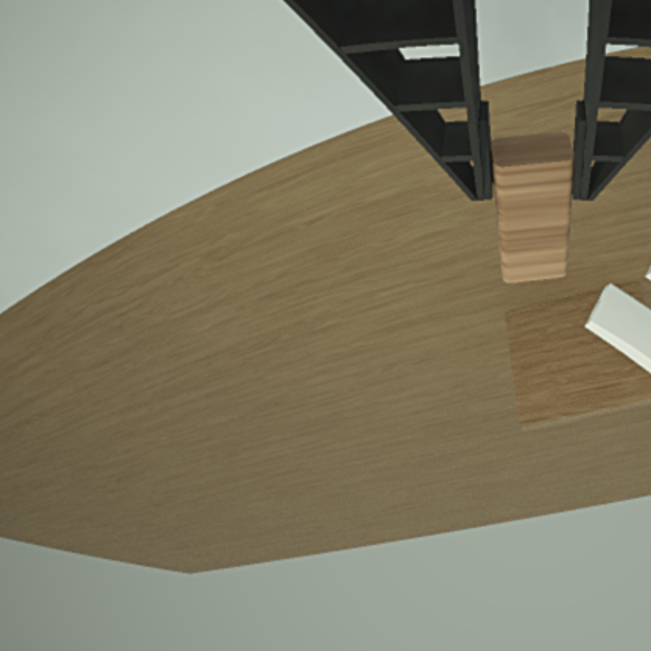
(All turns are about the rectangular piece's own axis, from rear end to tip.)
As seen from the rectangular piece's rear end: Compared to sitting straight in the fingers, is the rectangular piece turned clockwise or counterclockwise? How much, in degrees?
Counterclockwise, 8°

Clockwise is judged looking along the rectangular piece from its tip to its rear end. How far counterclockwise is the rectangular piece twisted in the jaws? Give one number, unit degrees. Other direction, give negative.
-8

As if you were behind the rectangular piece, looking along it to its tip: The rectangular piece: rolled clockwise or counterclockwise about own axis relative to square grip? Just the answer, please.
Counterclockwise

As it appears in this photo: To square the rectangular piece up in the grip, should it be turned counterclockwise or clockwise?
Clockwise
